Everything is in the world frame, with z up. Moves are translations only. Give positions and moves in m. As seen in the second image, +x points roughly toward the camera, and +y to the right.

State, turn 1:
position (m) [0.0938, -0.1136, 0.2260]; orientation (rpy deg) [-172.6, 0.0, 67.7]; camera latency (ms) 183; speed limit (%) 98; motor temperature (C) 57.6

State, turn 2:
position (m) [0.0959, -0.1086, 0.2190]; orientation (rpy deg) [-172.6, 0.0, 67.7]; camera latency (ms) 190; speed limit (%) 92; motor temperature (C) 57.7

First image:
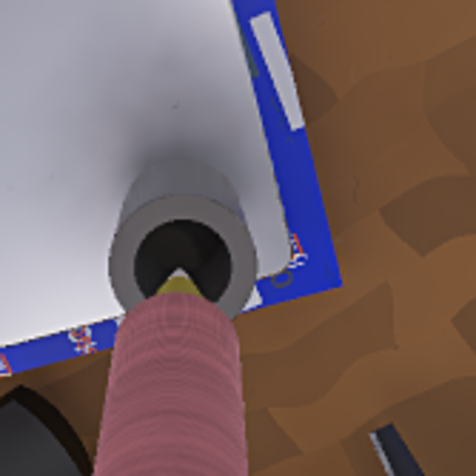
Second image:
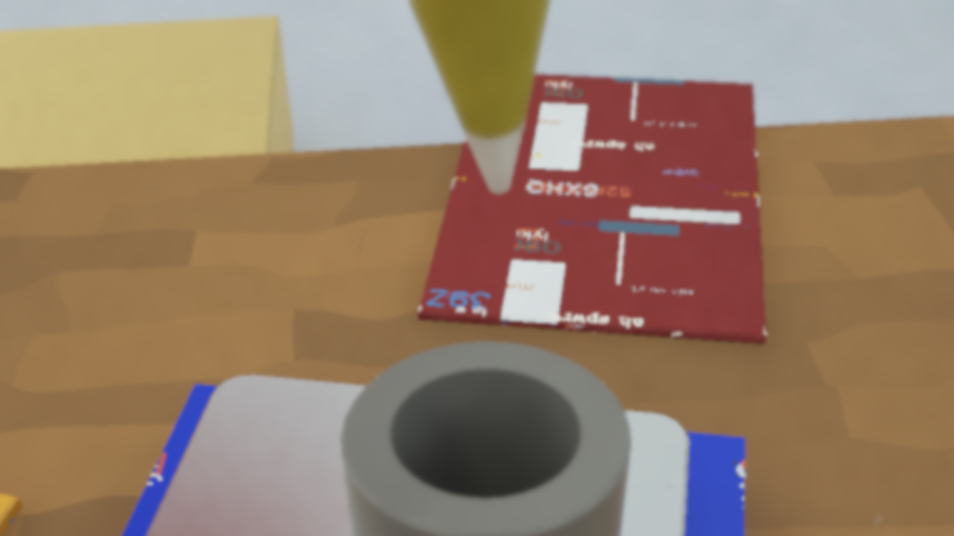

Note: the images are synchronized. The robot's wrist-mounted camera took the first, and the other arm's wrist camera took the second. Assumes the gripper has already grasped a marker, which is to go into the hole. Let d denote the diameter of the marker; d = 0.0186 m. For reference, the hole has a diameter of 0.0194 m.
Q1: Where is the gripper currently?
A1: [0.0959, -0.1086, 0.2190]
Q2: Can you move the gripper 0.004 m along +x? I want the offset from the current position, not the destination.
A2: [0.0040, 0.0000, 0.0000]
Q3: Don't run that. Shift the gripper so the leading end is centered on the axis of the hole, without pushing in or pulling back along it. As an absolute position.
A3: [0.1005, -0.1097, 0.2190]
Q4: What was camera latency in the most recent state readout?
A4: 190 ms
